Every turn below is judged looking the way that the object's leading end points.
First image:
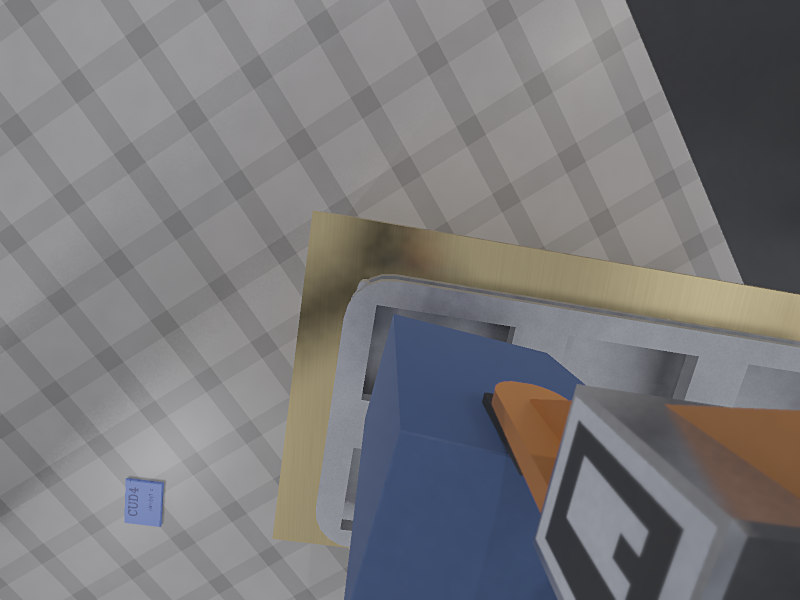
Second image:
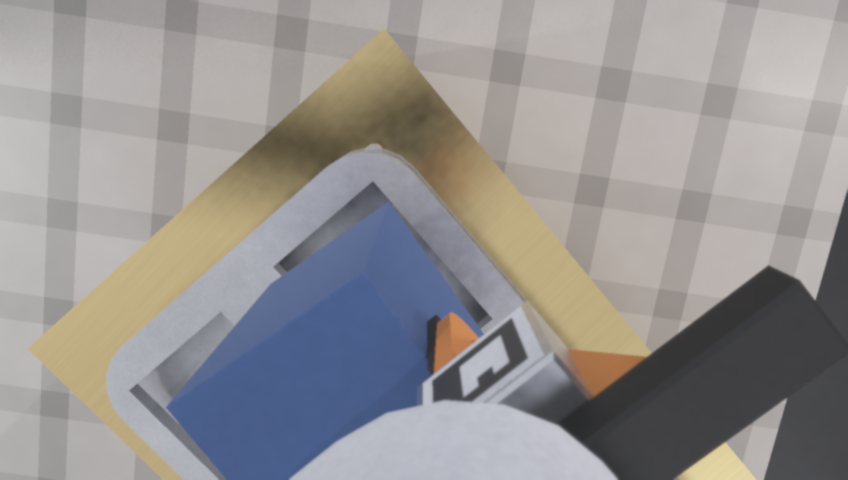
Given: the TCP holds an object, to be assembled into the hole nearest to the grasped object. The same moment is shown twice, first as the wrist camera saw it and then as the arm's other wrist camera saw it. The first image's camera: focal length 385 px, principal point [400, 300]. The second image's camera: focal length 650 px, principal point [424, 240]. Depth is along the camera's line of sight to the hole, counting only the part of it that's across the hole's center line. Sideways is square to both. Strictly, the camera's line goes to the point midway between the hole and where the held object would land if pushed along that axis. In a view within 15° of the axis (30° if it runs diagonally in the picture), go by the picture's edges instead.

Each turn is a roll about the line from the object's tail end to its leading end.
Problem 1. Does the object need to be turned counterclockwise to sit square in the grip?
yes
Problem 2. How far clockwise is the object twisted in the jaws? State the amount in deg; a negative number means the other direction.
+5
